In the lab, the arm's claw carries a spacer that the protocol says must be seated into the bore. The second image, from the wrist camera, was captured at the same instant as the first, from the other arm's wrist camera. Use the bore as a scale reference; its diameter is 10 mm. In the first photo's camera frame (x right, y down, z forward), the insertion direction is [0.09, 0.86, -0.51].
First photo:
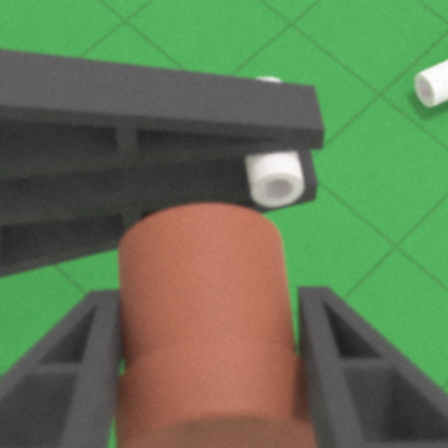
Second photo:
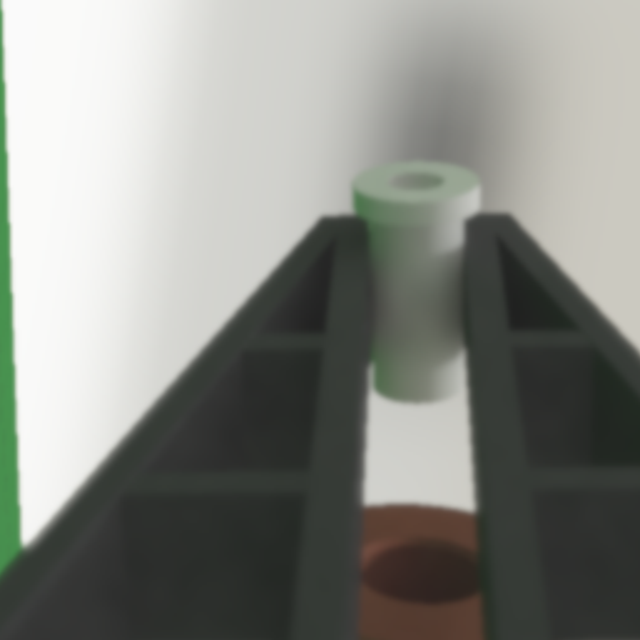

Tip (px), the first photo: [277, 189]
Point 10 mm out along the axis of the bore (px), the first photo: [194, 191]
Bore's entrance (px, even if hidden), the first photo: [200, 250]
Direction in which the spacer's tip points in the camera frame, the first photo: [0.11, 0.81, -0.58]
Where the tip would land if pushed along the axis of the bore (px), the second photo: [408, 498]
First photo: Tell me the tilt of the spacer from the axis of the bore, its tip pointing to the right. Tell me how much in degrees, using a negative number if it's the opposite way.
+2
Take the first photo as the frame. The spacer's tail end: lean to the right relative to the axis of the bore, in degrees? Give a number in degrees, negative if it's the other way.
-2
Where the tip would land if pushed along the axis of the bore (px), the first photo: [285, 249]
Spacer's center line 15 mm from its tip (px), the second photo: [416, 213]
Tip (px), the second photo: [417, 384]
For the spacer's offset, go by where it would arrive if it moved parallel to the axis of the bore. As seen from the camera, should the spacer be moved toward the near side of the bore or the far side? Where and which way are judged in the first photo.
near
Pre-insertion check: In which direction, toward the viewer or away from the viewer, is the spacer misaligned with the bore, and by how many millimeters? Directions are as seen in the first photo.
Away from the viewer, 2 mm
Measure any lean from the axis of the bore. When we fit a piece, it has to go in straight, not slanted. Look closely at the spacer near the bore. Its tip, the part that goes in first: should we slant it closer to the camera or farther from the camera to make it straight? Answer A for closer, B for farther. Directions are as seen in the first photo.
B
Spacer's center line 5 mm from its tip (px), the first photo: [272, 163]
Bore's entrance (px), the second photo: [422, 569]
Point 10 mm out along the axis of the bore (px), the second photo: [432, 452]
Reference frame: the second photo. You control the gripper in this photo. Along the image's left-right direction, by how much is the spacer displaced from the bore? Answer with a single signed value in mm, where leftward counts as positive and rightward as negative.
+2 mm
